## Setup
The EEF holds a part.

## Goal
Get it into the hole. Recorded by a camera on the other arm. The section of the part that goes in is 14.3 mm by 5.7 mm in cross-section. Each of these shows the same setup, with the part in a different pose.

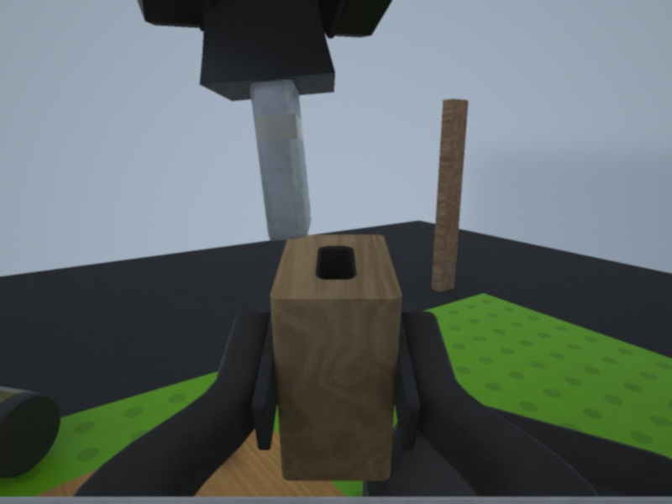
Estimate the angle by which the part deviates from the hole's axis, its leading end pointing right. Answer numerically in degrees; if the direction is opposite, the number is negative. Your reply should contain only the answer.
4
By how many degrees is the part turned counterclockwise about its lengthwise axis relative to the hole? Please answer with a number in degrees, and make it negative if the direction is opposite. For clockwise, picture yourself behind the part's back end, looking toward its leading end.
1
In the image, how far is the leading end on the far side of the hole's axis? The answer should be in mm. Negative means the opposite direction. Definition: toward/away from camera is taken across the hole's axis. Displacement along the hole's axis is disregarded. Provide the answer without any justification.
-9
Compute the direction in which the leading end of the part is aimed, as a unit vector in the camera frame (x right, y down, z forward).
[0.08, 0.97, 0.23]
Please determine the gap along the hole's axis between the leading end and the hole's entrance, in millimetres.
9 mm

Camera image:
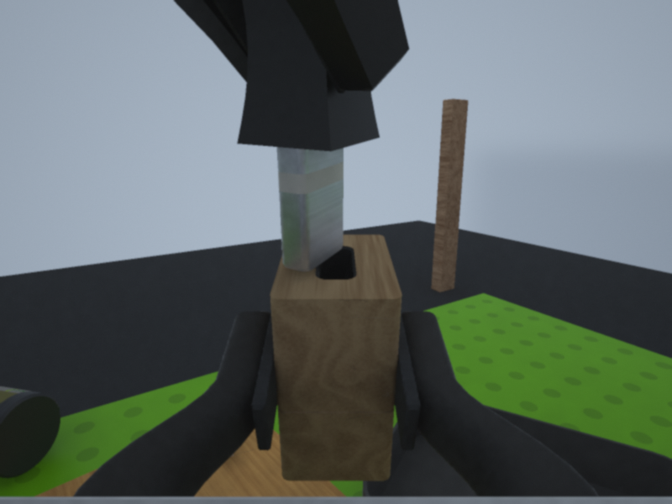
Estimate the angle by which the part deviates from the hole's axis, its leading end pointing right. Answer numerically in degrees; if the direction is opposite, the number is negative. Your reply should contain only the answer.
0
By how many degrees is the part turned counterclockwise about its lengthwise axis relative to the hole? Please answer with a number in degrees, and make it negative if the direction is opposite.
-28
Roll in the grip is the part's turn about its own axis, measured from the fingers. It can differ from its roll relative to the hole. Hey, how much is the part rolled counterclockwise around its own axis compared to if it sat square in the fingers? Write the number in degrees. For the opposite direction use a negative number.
22
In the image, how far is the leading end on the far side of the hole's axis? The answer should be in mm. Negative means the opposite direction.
0
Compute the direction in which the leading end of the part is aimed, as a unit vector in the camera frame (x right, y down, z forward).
[0.00, 0.93, 0.37]
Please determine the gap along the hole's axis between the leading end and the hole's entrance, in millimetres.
1 mm

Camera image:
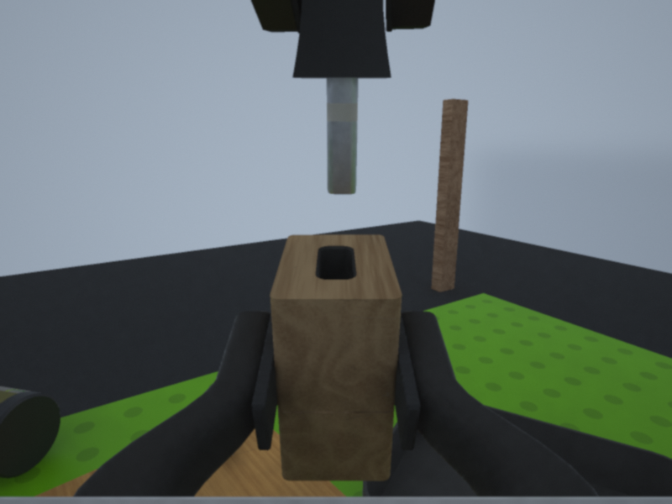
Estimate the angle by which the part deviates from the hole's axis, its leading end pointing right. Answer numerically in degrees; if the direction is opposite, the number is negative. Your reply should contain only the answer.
0
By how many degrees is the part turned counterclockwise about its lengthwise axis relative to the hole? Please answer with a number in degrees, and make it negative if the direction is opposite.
-3
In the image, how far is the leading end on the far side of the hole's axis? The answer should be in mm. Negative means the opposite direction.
15
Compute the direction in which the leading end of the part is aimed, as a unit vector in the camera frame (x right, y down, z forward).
[0.00, 0.93, 0.37]
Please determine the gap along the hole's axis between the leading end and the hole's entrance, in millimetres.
11 mm

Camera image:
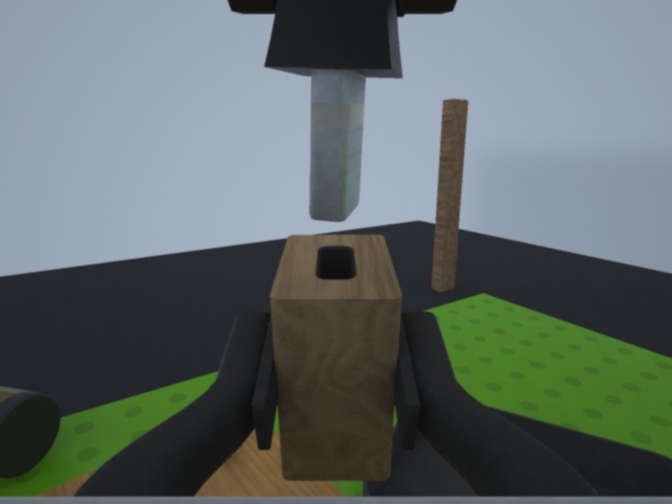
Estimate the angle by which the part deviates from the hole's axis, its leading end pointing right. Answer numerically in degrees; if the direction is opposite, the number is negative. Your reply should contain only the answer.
-2
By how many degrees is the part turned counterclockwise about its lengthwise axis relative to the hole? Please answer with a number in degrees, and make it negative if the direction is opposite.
-13
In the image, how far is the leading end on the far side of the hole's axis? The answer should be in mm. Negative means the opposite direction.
-5
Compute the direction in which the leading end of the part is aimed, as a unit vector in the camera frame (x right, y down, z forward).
[-0.03, 0.94, 0.33]
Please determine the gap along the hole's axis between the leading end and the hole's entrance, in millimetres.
11 mm

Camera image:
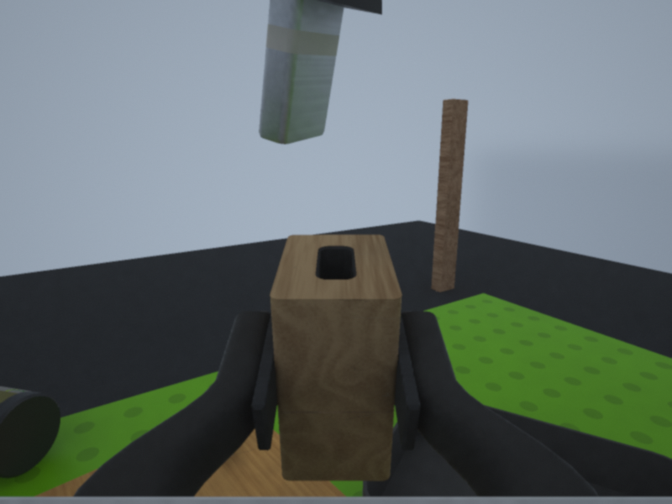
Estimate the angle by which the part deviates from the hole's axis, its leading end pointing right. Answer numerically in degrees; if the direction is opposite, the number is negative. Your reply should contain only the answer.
-10
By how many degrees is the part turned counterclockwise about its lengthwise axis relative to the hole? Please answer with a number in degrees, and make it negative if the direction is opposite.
-28
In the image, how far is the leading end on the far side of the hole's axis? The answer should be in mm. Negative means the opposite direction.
5
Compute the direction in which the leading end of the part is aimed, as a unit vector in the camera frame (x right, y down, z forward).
[-0.17, 0.86, 0.48]
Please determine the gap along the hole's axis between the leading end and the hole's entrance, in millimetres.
22 mm

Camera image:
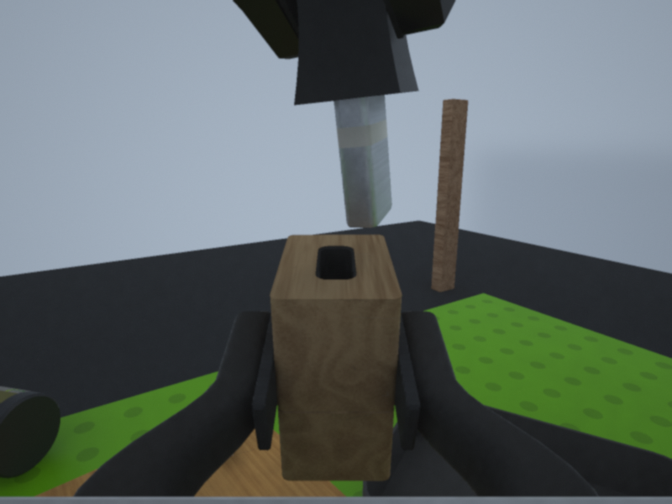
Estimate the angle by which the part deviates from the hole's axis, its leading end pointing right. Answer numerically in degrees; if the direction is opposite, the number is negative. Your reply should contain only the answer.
6
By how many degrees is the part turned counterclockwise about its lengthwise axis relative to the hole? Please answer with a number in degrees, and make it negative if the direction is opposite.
-19
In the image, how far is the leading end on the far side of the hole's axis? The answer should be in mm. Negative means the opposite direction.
3
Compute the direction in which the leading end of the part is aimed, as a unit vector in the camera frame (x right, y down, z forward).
[0.11, 0.94, 0.33]
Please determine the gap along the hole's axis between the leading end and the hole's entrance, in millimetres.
8 mm

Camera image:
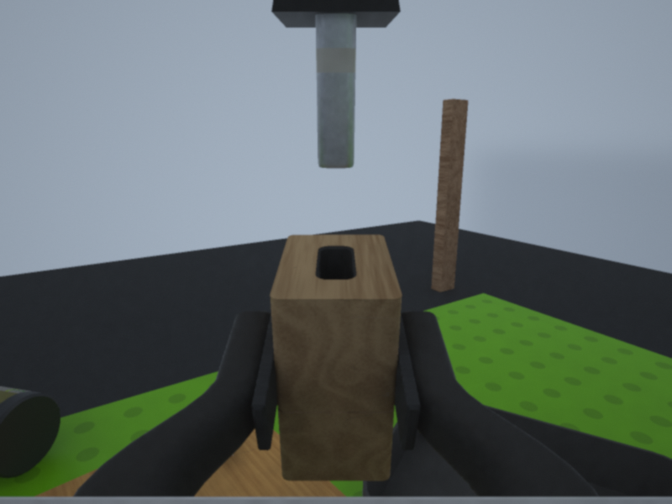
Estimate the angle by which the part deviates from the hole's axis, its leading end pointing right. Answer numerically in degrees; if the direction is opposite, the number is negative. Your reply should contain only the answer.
0
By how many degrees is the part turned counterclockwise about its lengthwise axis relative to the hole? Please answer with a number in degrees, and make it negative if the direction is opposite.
0
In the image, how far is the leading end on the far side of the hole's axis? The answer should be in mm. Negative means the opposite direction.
0
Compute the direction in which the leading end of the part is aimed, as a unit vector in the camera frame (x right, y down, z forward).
[0.00, 0.93, 0.37]
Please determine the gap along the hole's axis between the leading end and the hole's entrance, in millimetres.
18 mm

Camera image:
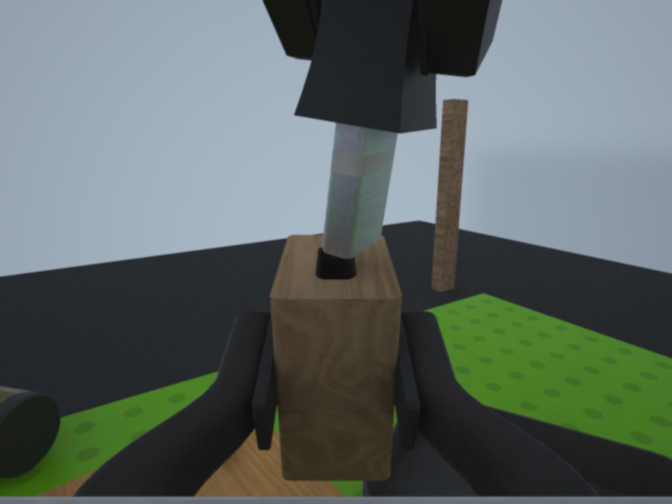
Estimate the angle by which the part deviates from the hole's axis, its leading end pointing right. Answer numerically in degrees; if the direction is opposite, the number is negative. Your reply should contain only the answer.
-7
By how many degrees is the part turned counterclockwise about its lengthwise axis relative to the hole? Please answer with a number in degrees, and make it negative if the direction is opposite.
-28
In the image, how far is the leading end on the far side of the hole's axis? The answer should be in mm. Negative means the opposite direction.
-2
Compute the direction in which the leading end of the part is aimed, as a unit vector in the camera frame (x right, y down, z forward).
[-0.11, 0.92, 0.38]
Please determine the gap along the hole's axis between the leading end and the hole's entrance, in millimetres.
4 mm
